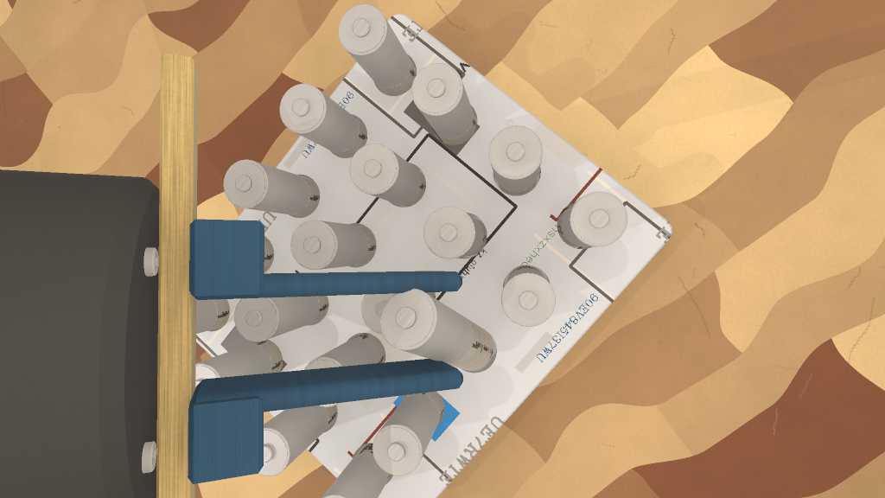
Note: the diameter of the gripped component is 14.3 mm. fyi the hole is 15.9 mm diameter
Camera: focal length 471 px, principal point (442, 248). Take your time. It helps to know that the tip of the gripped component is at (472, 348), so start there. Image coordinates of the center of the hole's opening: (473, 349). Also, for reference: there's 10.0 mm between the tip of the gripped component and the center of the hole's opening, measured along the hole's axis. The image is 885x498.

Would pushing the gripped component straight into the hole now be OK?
Not yet. Tilt the gripped component's back end 12° to the right and 19° toward the bottom of the picture, pivoting on its tip. Move the gripped component 0.6 mm to the left and 2.7 mm toward the bottom of the picture. Then push it straight in.
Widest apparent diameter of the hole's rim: 47 px
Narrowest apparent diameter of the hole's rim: 45 px
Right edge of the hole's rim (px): (496, 350)
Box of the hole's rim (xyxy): [450, 326, 496, 372]
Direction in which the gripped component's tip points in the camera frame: [0.35, 0.32, 0.88]
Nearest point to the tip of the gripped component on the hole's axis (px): (470, 356)
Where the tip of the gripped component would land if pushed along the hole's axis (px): (475, 342)
